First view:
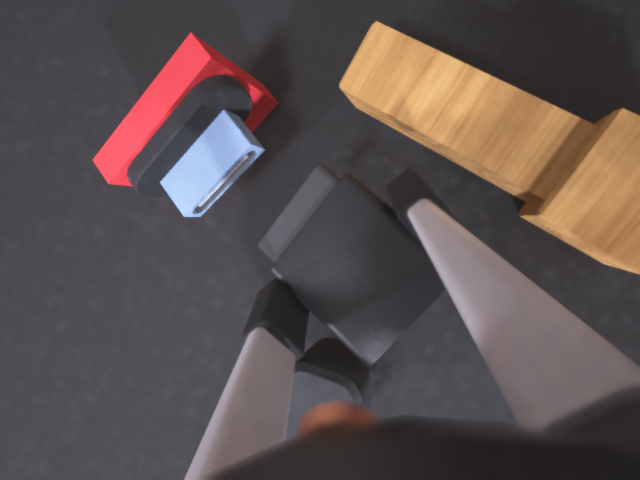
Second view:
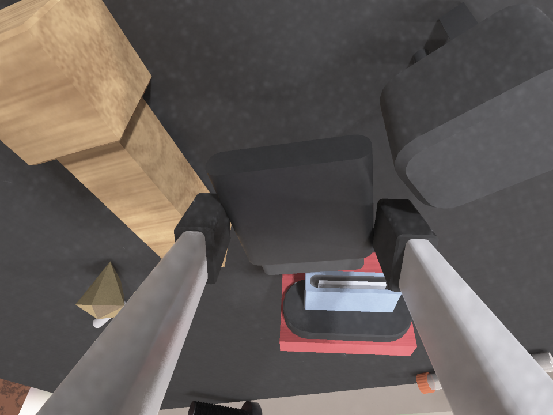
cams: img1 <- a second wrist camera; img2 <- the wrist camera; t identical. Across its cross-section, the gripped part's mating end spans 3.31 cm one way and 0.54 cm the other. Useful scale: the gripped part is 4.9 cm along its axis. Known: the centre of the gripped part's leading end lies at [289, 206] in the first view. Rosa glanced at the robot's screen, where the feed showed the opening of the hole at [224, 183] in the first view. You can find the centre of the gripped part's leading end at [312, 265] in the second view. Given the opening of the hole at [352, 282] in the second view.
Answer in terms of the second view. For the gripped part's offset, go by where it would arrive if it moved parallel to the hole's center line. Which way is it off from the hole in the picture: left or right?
Left
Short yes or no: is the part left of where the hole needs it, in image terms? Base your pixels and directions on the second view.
Yes
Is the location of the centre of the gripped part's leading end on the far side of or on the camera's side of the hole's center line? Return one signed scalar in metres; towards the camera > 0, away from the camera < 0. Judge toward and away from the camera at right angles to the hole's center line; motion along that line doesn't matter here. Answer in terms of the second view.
0.012
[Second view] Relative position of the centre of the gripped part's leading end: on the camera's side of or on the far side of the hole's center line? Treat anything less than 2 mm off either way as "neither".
camera's side
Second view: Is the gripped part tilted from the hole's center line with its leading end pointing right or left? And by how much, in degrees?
right, 10°
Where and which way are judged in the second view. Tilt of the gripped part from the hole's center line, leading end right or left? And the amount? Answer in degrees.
right, 10°
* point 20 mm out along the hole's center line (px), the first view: [256, 227]
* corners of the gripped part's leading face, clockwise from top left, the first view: [318, 162], [324, 165], [264, 245], [255, 247]
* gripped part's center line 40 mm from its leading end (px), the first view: [389, 297]
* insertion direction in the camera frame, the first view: [-0.60, -0.78, 0.17]
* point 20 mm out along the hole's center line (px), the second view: [359, 254]
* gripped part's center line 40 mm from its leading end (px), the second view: [291, 181]
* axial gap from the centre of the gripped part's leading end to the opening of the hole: 0.026 m
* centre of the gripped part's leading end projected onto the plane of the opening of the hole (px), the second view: [309, 300]
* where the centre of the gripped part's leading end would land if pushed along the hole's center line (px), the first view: [242, 145]
